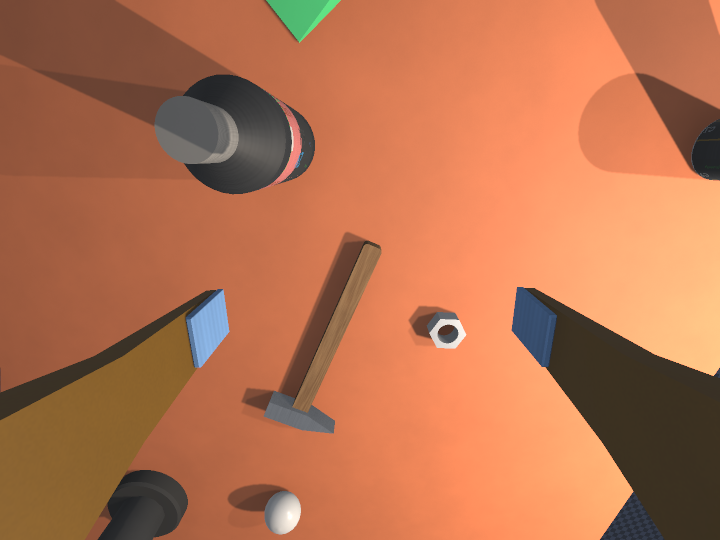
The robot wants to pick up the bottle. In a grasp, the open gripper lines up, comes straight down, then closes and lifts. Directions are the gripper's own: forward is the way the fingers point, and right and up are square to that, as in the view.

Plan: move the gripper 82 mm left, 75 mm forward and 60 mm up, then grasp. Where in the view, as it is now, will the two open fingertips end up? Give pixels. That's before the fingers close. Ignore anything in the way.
(111, 149) and (311, 145)

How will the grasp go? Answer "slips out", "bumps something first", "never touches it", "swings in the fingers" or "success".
success
